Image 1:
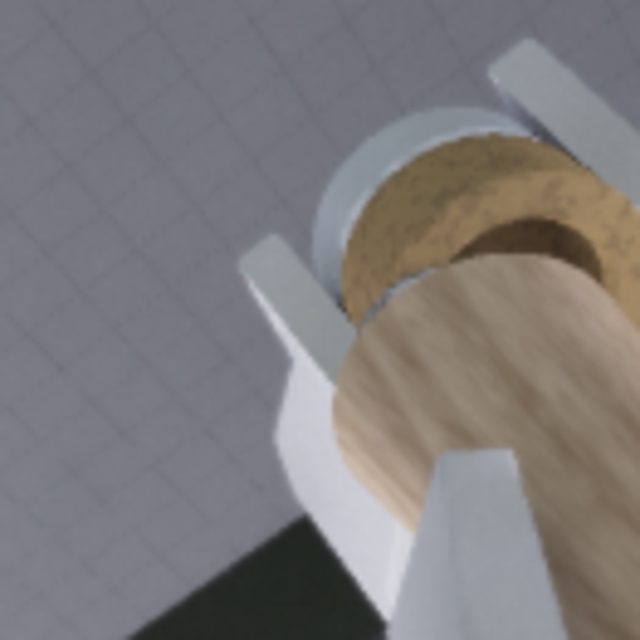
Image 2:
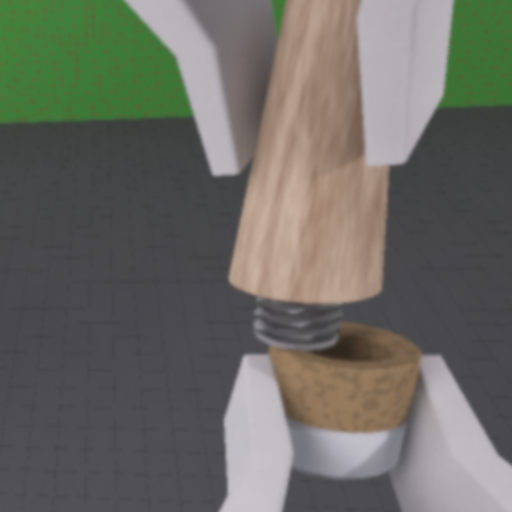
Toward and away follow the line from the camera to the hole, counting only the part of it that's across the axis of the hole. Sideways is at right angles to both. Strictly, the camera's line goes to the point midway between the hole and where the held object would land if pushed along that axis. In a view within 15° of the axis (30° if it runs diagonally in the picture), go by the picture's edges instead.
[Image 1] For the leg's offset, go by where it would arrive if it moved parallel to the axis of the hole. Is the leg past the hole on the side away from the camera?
No
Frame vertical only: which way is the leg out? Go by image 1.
Toward the bottom
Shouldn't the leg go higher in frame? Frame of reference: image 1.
Yes
